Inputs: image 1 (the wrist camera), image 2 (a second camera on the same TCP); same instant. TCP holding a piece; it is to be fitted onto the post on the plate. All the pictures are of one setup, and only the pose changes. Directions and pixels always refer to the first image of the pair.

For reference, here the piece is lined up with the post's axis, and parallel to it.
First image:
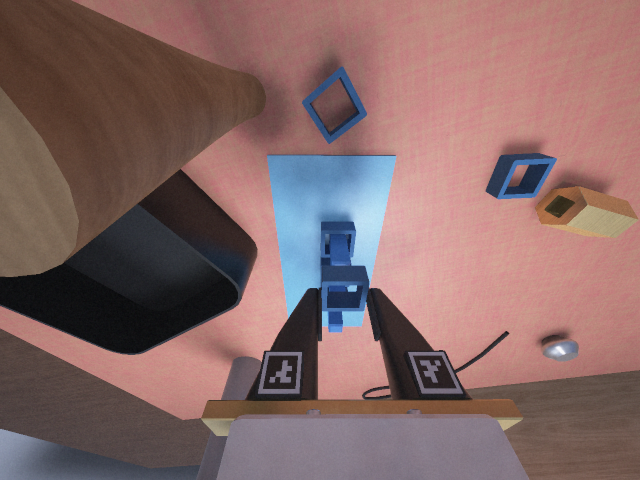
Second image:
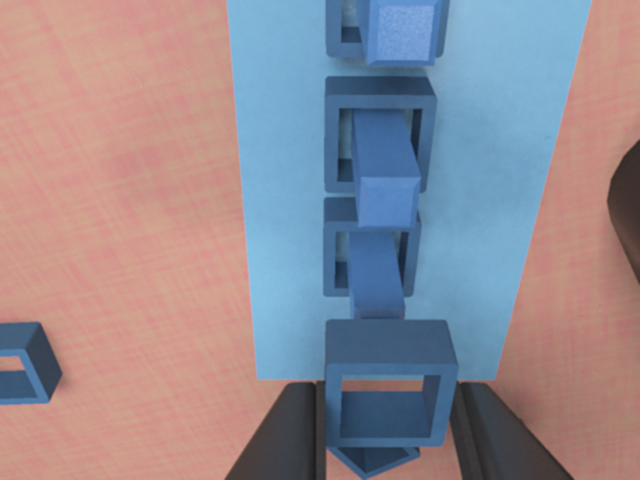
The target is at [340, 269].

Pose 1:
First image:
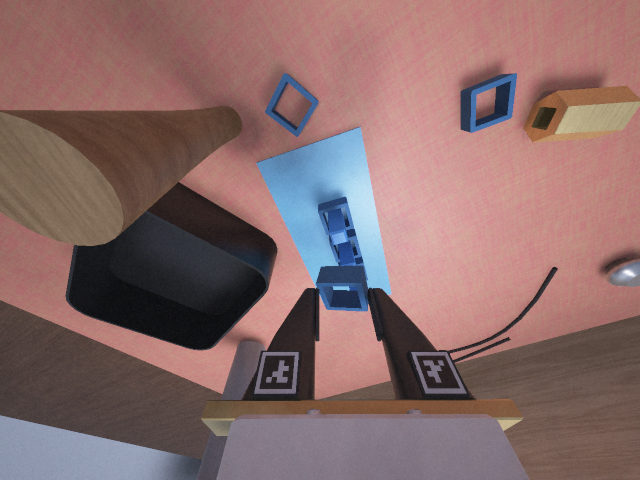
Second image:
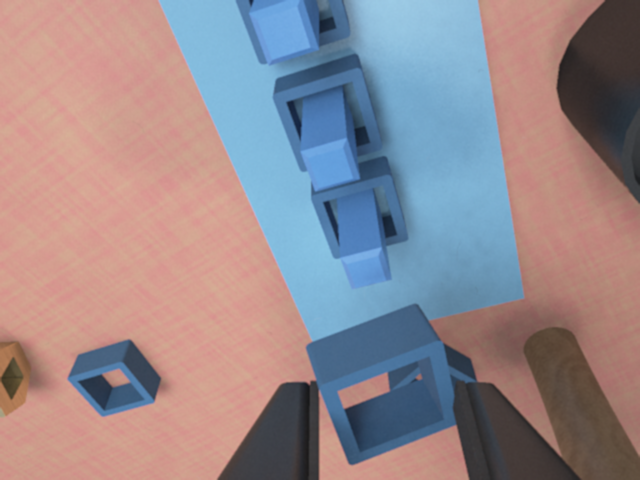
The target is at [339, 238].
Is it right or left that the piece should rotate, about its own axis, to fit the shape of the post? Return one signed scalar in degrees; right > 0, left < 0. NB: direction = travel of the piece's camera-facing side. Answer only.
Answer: -3

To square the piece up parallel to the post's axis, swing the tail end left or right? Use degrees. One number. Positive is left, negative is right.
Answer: -14

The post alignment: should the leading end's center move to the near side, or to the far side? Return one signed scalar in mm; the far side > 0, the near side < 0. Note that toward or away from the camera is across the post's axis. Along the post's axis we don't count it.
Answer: -5

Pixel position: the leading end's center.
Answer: [345, 280]

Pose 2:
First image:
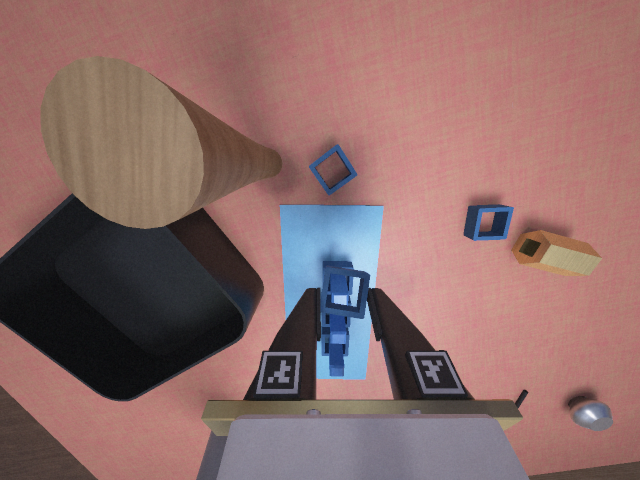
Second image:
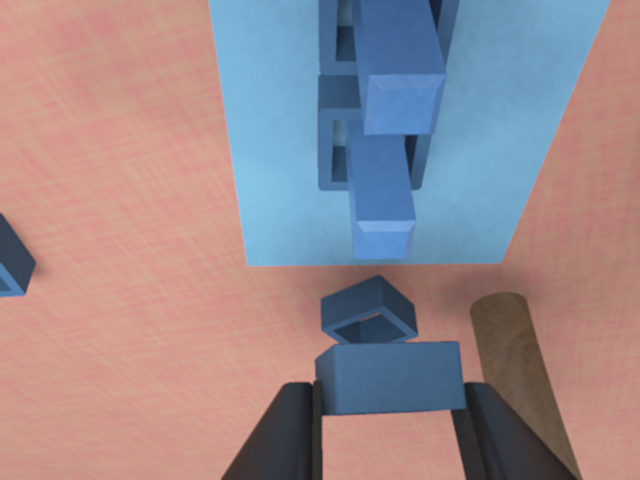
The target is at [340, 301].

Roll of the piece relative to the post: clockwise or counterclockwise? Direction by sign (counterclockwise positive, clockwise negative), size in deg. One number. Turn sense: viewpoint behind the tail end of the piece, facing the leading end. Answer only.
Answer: -8

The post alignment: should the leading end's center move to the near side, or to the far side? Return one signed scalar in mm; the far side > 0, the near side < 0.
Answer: 19

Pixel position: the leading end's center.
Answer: [343, 288]

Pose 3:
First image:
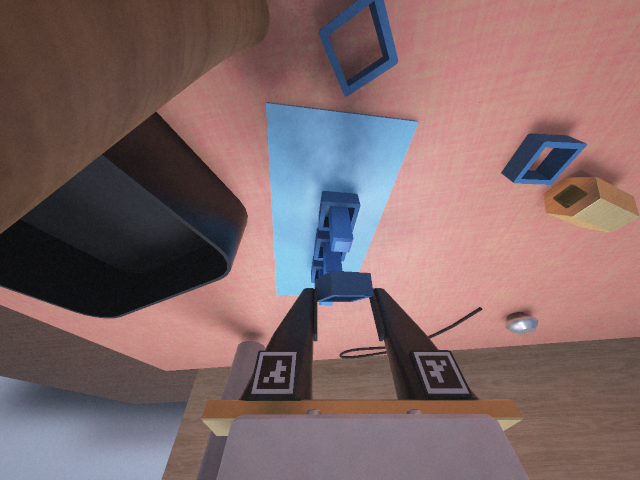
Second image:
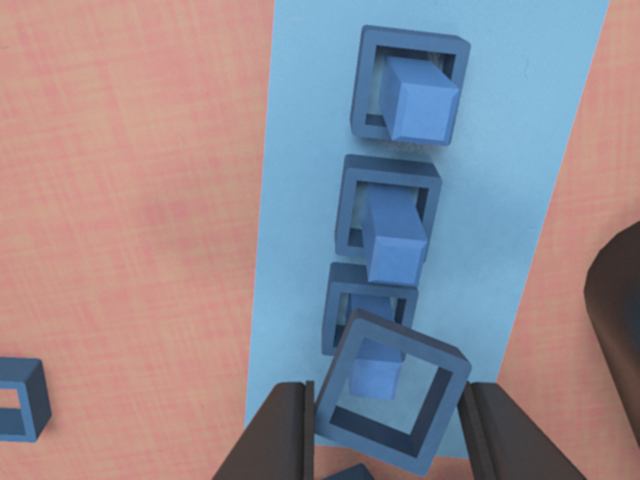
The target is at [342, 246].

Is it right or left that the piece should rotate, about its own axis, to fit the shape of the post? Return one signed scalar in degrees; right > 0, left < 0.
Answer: -15

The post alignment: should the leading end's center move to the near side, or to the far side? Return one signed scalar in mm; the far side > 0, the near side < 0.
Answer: -12

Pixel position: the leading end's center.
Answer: [341, 277]
